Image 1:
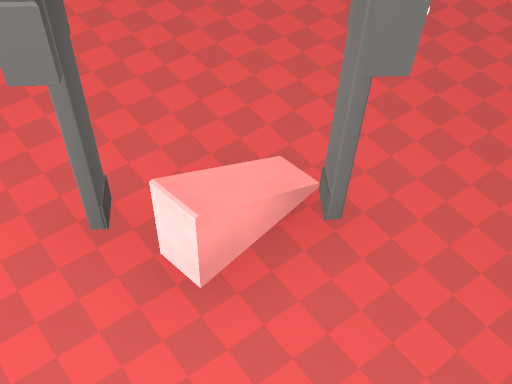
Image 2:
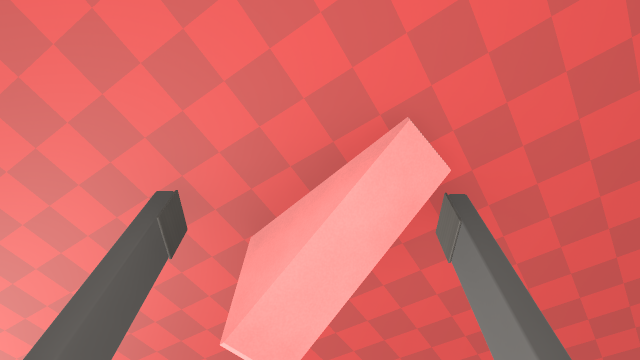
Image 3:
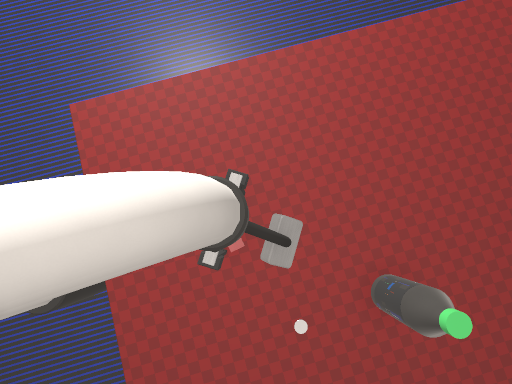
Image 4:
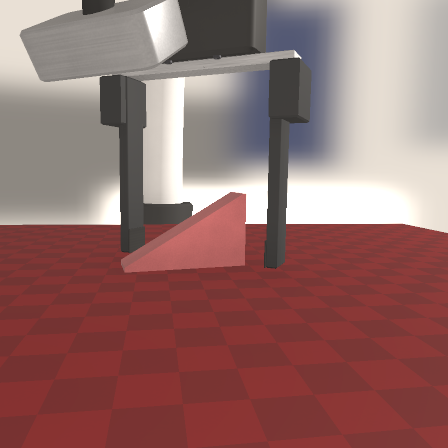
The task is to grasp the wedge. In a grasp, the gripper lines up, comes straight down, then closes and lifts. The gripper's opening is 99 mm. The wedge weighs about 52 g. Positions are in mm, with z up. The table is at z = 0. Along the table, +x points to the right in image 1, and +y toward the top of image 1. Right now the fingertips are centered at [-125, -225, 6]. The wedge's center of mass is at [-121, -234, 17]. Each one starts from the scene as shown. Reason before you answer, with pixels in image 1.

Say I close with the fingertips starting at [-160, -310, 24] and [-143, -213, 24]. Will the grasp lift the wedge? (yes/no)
Open fingertips: [106, 365] and [177, 164]
Their height above the table: 24 mm
Way in: clear.
The fingers overlap it by 26 mm from their tips.
They only catch its edge, so the first finger pushes it aside.
Answer: no

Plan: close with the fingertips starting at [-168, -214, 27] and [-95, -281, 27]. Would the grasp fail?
Open fingertips: [121, 162] and [287, 293]
Their height above the table: 27 mm
Way in: clear.
The fingers overlap it by 23 mm from their tips.
Width at the pads: 26 mm
Once gripped, the pads press on it head-on.
Weight: about 52 g
Center of mass: [225, 210], 19 mm horizontally from the middle of where it's gripped
The pads can hold that.
Answer: No.
